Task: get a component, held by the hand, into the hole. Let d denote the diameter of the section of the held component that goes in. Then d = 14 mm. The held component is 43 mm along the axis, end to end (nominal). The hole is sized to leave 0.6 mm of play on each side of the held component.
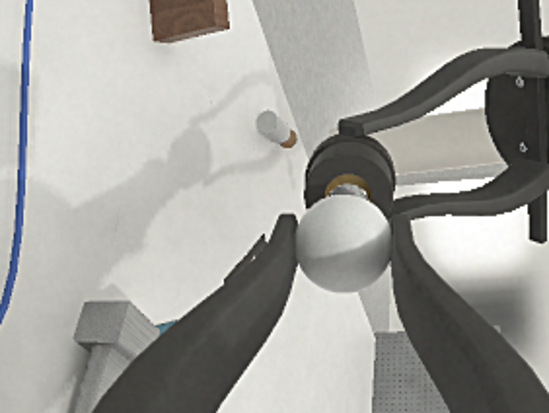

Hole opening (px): [348, 196]
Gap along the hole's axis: 5 mm
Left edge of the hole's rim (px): [325, 194]

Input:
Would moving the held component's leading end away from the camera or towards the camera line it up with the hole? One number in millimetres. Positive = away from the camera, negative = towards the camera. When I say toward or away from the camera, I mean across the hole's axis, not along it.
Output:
-1
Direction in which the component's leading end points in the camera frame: [-0.01, -0.39, 0.92]
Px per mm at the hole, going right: 3.1
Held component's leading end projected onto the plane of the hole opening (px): [348, 198]
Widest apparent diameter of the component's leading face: 43 px
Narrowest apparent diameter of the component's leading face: 40 px
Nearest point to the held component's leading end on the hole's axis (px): [347, 202]
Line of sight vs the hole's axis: 19.6°

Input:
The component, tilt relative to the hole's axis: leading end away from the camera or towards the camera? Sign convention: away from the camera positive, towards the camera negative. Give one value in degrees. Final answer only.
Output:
0.0

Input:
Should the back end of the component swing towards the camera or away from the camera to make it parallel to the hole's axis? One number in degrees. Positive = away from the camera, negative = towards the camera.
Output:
0.0
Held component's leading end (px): [347, 204]
